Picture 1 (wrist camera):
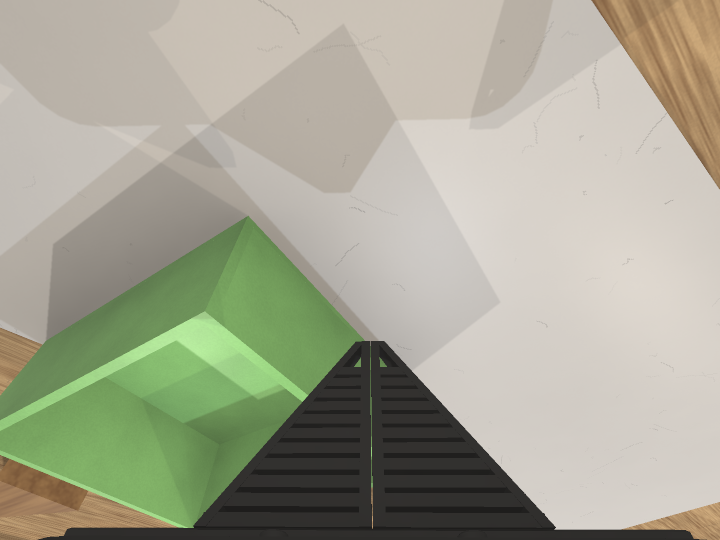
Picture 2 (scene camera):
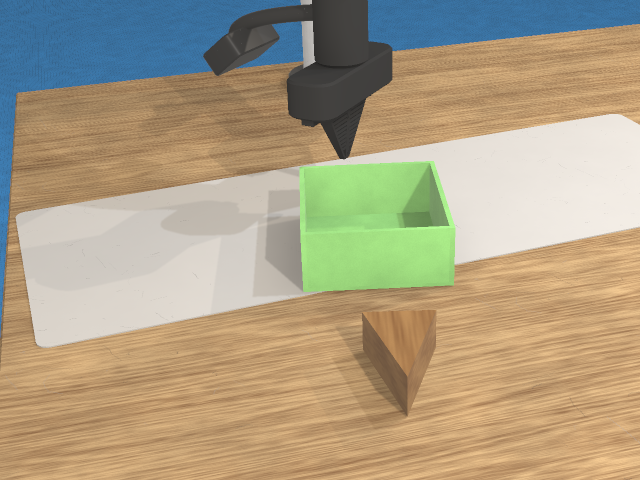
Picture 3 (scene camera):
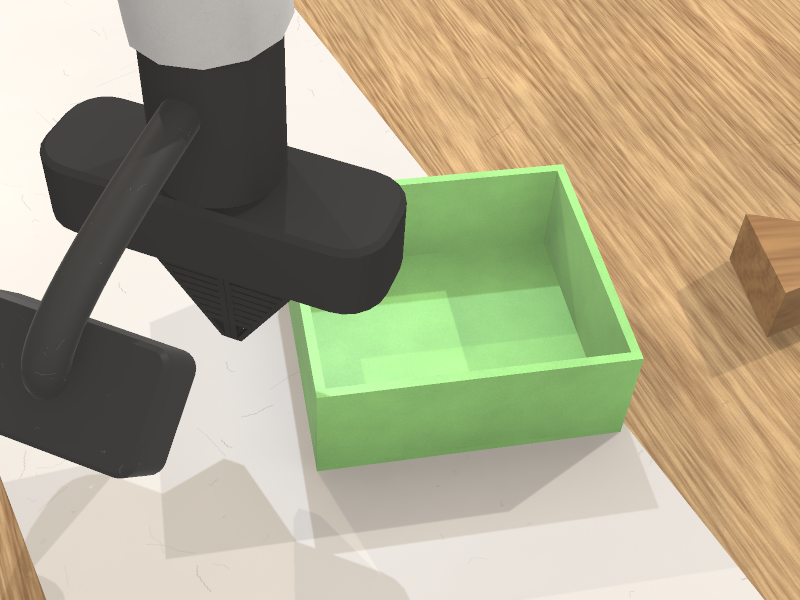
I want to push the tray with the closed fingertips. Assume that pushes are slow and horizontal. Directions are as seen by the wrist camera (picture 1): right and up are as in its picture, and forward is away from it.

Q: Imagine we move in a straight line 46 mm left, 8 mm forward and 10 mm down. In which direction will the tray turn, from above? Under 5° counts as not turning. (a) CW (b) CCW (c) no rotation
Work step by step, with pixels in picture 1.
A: The push goes from (370, 346) to (230, 370).
In picture 1, it goes mostly left.
The center of mass is at (220, 391). Projected to the push's height, it's at (201, 449).
The push's line passes above the center of mass.
Pushing left, above the center of mass, turns it counterclockwise.
Answer: b

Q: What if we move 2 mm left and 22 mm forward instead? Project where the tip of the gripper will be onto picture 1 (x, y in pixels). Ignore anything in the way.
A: (363, 335)

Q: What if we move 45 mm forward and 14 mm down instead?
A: (367, 358)

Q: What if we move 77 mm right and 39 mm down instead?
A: (618, 472)

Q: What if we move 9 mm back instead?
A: (371, 353)

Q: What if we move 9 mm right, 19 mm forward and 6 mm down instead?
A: (393, 352)

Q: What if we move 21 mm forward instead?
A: (369, 335)

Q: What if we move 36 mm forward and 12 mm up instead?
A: (367, 298)
